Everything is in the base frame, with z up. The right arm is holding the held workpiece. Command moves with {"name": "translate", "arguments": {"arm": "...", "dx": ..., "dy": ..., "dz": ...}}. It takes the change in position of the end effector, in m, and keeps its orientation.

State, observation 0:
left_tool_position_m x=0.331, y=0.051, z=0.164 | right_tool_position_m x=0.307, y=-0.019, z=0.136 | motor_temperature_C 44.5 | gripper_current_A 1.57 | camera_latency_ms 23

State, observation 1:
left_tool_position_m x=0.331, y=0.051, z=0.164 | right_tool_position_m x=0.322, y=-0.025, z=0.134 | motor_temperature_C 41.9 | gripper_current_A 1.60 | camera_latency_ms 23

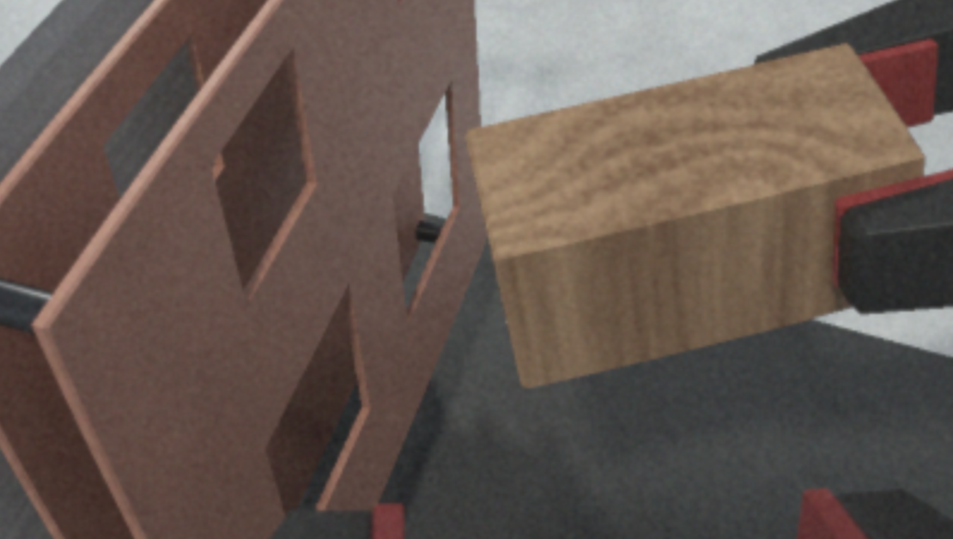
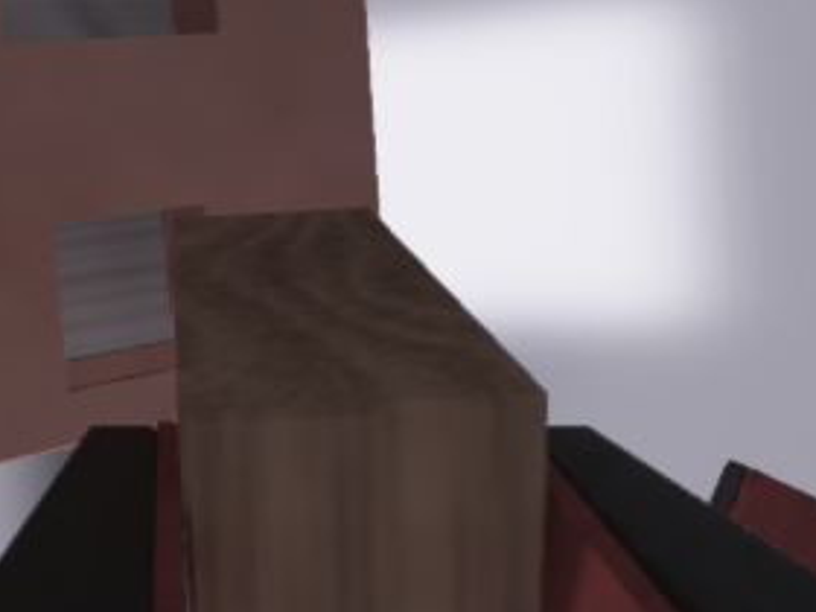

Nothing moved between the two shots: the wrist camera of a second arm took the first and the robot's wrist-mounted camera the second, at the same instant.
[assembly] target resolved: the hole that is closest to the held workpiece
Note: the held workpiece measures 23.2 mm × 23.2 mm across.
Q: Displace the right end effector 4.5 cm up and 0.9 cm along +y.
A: {"name": "translate", "arguments": {"arm": "right", "dx": 0.000, "dy": 0.009, "dz": 0.045}}

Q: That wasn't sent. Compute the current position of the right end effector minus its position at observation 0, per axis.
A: x=0.015, y=-0.006, z=-0.002

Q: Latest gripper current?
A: 1.60 A
